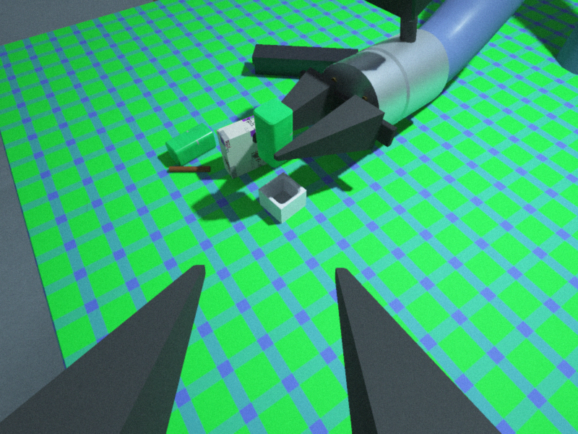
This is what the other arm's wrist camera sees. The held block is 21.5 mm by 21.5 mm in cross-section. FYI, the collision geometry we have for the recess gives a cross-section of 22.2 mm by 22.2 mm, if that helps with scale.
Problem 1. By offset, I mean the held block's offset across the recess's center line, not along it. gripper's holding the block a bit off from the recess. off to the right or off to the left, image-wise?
to the left

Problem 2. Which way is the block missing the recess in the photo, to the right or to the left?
It's missing it to the left.

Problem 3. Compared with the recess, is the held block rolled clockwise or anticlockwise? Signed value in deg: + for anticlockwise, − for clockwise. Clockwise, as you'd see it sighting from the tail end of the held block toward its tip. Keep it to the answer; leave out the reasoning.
0

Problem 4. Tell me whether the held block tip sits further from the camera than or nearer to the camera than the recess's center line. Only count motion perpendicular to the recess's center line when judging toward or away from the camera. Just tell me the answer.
Further

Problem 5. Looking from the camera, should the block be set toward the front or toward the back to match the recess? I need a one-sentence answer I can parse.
It should be set toward the front.
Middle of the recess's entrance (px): [282, 189]
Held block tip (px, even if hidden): [275, 155]
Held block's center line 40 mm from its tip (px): [273, 114]
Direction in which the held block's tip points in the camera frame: [0.01, 0.57, 0.82]
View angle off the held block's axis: 45°
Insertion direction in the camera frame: [0.01, 0.57, 0.82]
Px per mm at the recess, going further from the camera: 0.9
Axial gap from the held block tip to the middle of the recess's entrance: 37 mm
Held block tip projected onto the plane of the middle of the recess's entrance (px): [277, 185]
